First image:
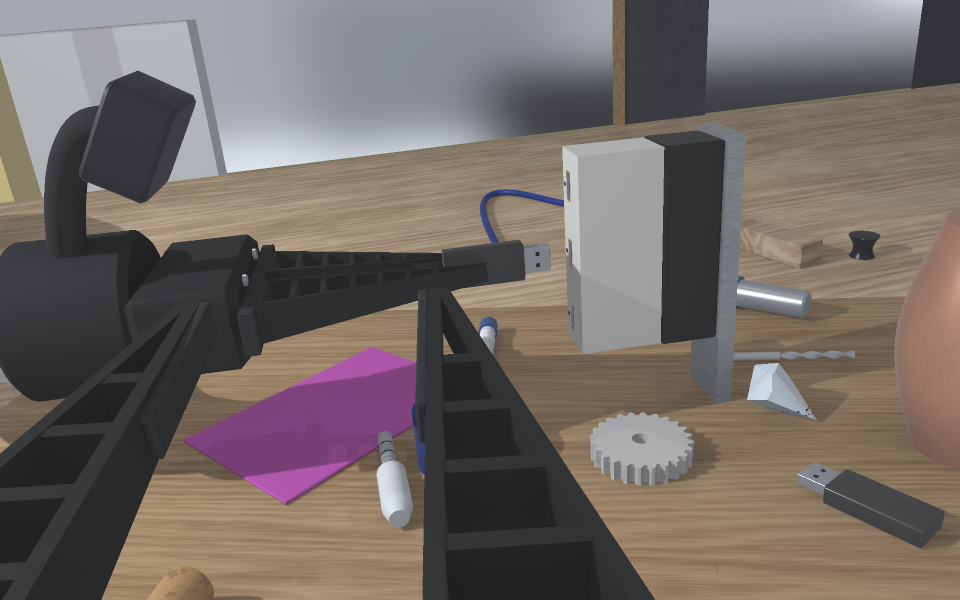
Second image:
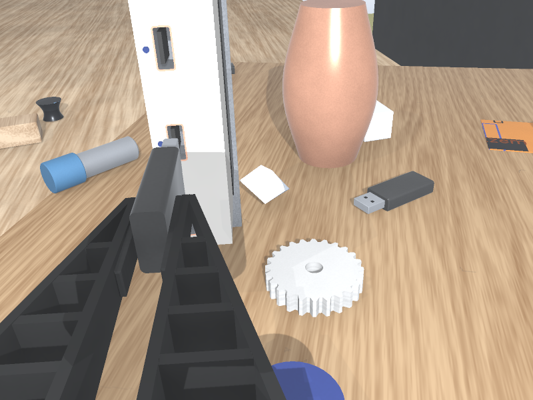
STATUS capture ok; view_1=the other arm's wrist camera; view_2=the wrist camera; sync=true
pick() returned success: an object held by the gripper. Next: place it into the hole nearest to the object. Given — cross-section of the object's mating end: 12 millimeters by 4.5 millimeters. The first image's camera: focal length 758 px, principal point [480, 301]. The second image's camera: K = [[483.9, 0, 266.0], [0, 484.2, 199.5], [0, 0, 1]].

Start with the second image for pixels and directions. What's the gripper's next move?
It's lined up and straight, so guide it straight in.

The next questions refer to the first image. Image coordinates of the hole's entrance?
[570, 253]

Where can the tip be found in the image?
[549, 256]

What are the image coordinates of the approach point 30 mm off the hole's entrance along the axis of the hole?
[505, 262]

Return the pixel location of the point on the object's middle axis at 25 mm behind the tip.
[494, 263]

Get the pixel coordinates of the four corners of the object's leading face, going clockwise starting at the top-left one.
[547, 242], [549, 245], [550, 270], [548, 267]

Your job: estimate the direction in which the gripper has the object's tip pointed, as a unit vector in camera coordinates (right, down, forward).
[0.98, -0.13, 0.12]

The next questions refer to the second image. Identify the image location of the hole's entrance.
[176, 142]

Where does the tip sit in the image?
[173, 155]

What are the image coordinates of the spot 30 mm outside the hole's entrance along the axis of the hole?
[166, 186]

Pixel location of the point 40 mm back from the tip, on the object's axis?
[156, 225]

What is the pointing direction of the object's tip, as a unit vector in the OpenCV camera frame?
[-0.06, -0.51, 0.86]

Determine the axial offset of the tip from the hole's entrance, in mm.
9.9 mm

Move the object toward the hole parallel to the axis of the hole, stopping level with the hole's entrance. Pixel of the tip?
[176, 142]

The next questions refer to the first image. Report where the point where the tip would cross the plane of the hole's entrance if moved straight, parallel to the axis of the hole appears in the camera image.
[570, 253]
